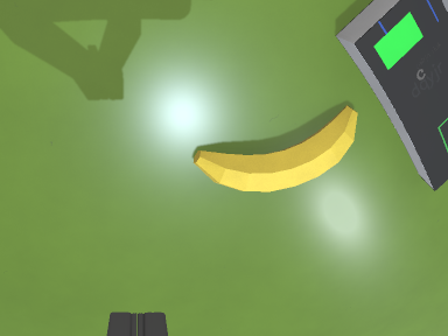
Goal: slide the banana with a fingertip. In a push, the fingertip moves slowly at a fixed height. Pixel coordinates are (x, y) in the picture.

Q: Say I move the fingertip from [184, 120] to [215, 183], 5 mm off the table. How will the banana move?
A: It slides, and turns counterclockwise by about 30° (seen from above).
